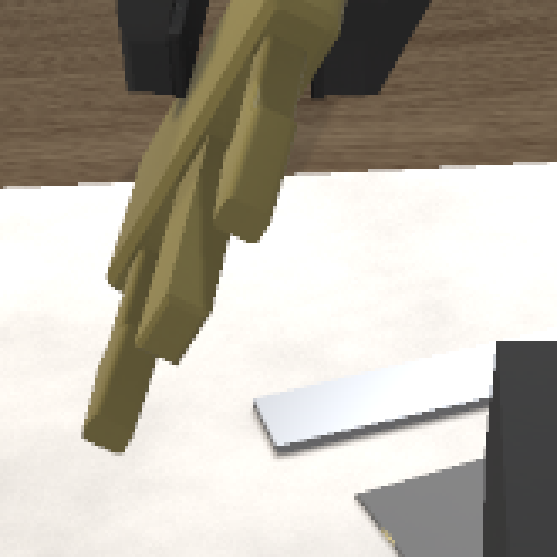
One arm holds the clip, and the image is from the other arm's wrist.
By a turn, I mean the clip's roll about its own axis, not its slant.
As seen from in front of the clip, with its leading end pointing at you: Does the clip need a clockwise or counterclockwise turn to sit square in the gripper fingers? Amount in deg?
Counterclockwise, 29°
